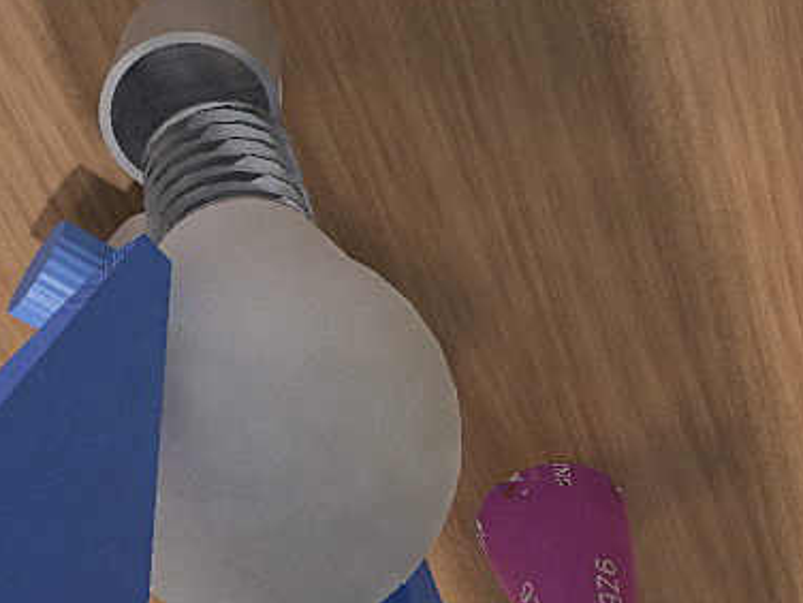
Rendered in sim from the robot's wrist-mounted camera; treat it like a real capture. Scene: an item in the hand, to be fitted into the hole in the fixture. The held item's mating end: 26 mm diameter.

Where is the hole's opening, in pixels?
[190, 117]
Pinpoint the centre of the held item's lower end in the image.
[216, 158]
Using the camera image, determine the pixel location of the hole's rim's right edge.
[270, 128]
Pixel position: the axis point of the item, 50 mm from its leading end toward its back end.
[265, 395]
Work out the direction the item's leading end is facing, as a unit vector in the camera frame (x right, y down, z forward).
[-0.17, -0.57, 0.80]
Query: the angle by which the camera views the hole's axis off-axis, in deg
25.0 degrees
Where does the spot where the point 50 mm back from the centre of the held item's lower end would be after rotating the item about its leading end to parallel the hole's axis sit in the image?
[197, 341]
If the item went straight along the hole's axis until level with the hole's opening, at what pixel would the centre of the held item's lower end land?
[217, 147]
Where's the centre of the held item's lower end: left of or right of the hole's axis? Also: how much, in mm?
right, 5.2 mm
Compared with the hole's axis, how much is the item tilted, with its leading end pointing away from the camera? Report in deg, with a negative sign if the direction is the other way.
-10.0
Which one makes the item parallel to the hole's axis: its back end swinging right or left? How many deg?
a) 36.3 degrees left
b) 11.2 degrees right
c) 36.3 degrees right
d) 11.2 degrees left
d
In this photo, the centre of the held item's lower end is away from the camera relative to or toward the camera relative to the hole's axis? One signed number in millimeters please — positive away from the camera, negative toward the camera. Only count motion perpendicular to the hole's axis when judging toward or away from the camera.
4.9
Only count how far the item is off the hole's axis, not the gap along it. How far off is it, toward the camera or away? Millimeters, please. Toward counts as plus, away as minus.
-4.9 mm
